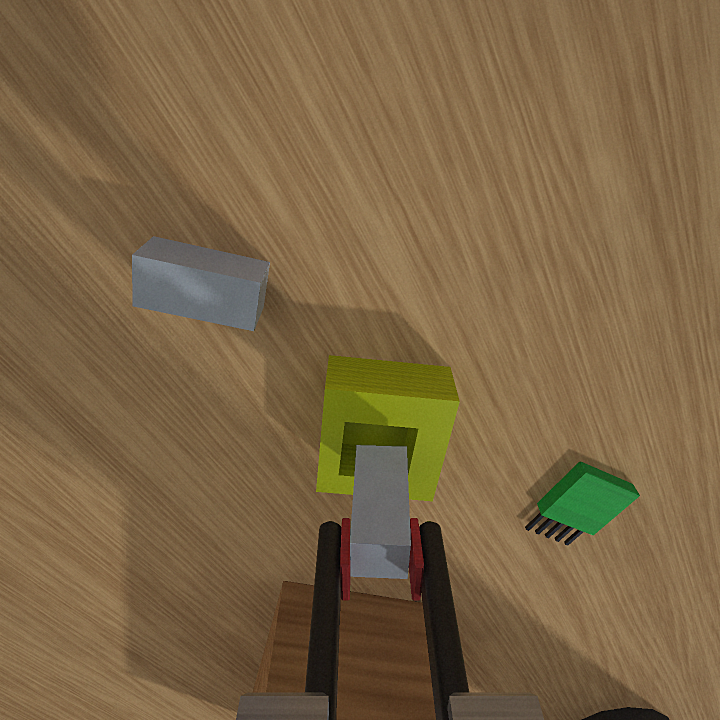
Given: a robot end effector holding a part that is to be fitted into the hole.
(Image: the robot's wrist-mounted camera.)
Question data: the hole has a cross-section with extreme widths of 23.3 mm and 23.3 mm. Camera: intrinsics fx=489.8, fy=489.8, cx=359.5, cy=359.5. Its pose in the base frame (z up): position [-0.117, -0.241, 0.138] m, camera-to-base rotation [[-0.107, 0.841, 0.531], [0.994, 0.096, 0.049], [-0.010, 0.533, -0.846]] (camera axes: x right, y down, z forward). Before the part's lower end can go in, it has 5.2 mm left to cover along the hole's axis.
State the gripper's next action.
Swing the part's tail end 2 deg right and 4 deg towards the camera, pivoting on its leading end. Turn it 6 deg clockwise, as seen from its tail end. Then guide it straight in.
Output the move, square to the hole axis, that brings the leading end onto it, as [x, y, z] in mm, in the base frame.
[0.7, -1.1, 0.0]
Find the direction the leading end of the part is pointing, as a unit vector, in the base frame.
[-0.07, 0.03, -1.00]
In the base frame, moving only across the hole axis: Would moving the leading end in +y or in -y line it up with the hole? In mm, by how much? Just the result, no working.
1.1 mm -y
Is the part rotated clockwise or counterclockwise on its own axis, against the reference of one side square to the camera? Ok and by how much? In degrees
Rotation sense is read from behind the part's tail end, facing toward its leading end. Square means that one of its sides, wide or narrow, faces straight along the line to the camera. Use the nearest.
1 deg clockwise
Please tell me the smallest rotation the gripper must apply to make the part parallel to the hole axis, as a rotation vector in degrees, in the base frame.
[-2, -4, 0]
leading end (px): (381, 462)
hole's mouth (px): (377, 452)
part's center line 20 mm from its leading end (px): (380, 516)
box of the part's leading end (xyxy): [356, 444, 406, 479]
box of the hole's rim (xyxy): [338, 421, 418, 481]
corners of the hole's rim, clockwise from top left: (344, 421), (418, 428), (406, 481), (338, 475)
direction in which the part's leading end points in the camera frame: [0.05, -0.59, 0.81]
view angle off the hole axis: 43 deg
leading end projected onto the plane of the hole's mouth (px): (380, 451)
